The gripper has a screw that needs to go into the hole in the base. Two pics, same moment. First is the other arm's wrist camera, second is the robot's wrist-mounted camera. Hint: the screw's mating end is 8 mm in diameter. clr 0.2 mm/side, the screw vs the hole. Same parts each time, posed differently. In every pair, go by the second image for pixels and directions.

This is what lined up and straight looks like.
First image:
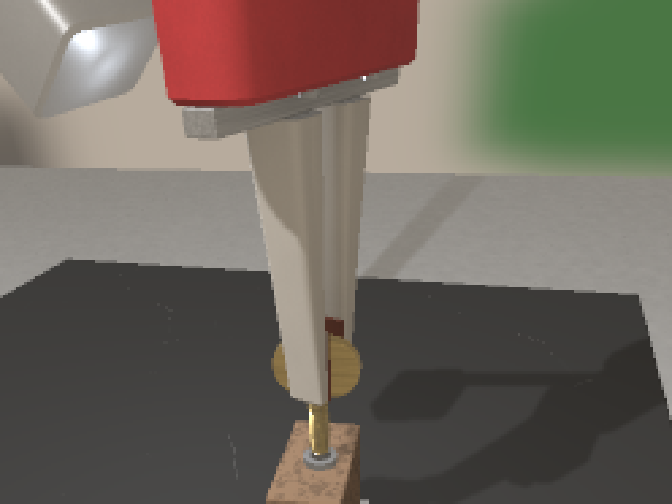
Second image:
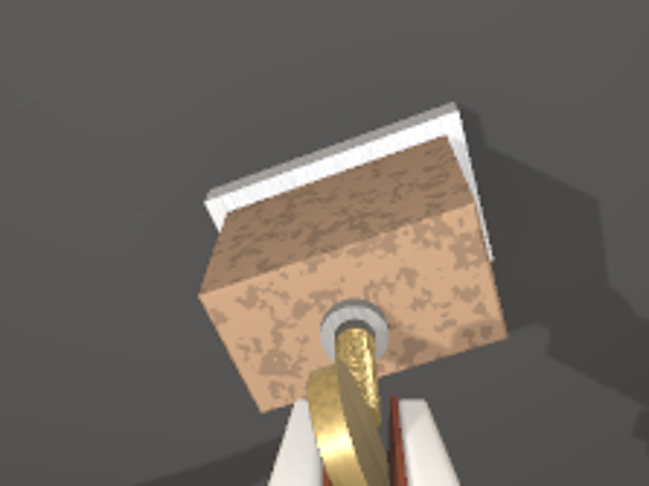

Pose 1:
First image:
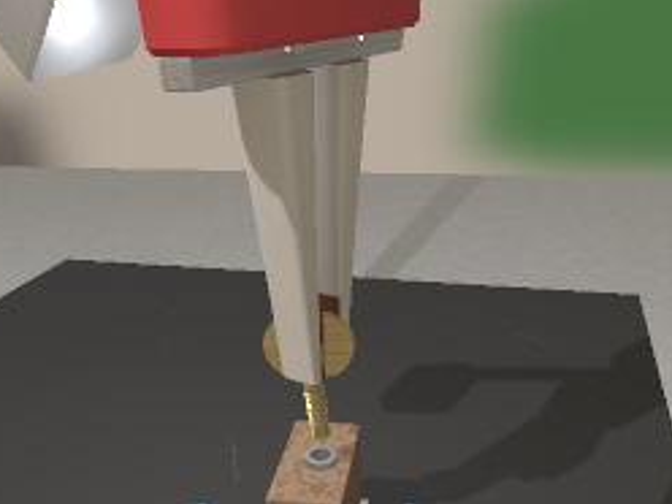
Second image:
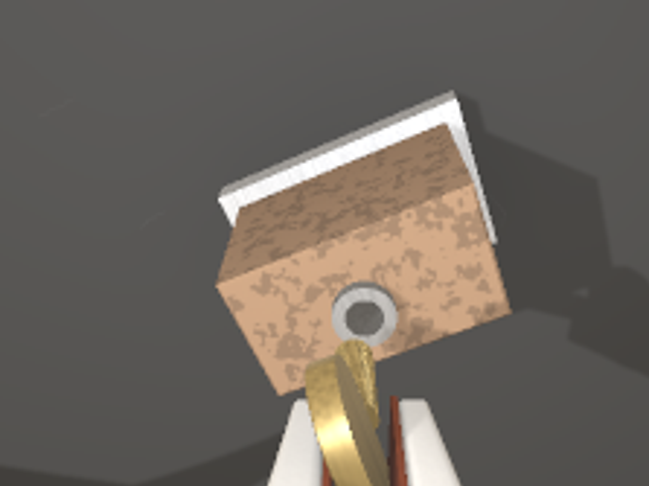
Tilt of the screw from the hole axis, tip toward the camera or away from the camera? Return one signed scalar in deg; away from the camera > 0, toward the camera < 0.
+6

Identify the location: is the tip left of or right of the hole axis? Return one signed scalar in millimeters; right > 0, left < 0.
-2.6

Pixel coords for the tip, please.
(353,356)

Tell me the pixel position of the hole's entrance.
(364,318)

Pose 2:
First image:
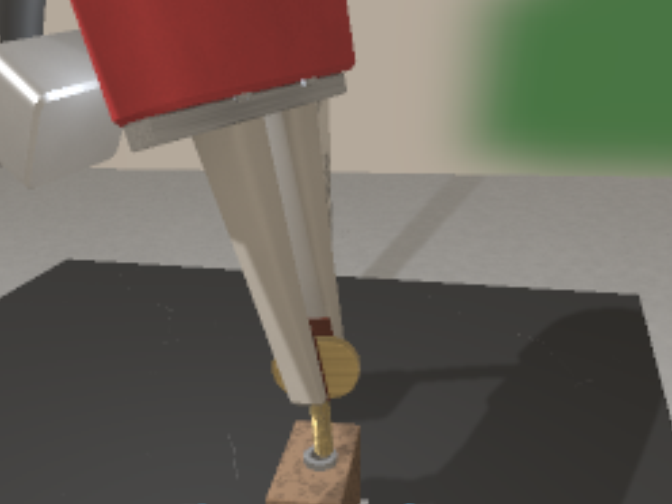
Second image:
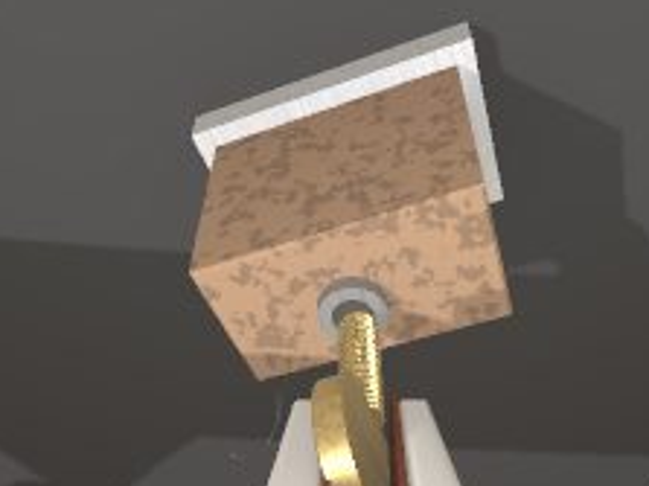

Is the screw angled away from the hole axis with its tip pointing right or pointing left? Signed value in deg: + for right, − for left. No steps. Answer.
0

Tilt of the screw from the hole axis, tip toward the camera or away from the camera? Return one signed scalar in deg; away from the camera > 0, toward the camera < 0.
+4

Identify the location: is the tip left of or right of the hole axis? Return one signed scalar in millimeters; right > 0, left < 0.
+1.1

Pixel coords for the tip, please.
(358,327)

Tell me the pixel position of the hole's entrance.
(353,317)

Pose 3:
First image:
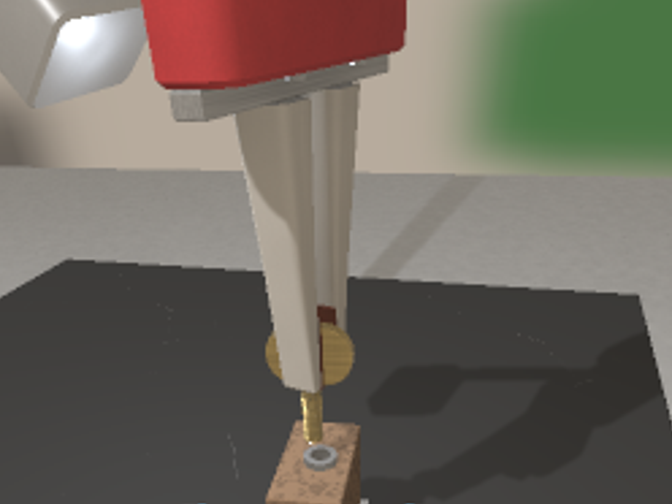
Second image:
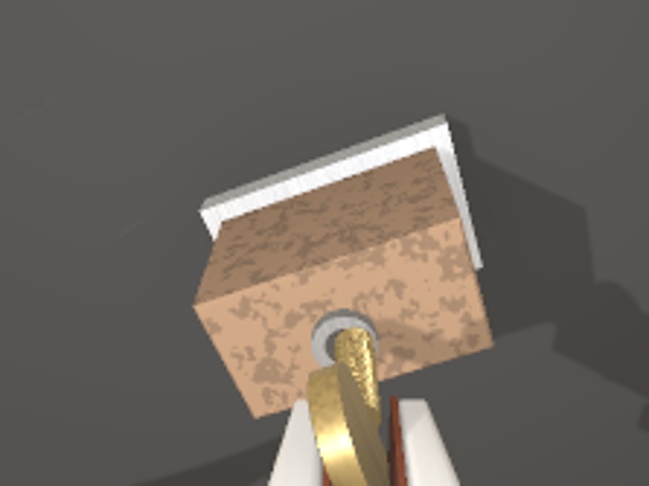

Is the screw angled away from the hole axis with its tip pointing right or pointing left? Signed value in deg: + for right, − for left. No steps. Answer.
0

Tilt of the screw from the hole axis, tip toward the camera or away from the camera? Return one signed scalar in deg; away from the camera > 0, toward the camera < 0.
0

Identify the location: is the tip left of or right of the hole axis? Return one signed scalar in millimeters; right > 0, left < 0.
+2.0

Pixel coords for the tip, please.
(354,344)

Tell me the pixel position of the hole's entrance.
(344,347)

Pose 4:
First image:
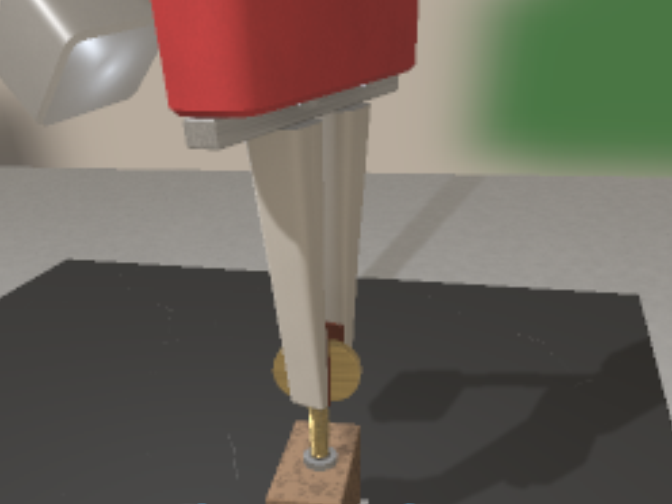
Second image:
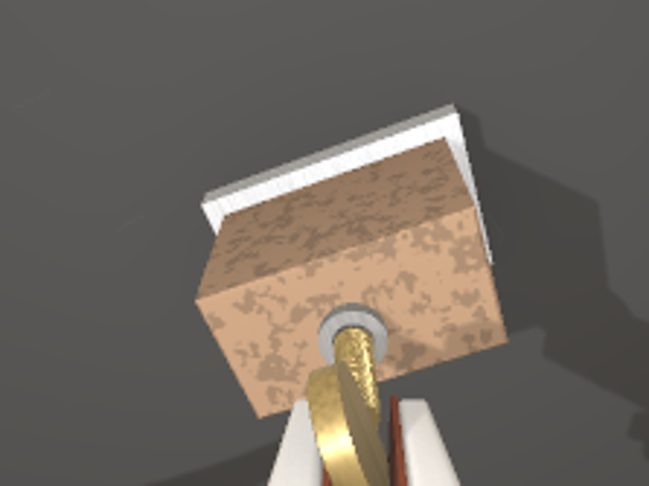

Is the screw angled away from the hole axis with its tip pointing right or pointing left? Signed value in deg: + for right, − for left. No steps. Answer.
0

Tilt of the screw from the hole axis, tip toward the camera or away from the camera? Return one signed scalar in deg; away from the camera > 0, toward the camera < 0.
0

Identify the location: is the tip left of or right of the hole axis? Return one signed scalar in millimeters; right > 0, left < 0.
0.0

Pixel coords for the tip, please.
(353,344)

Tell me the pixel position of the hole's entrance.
(353,342)
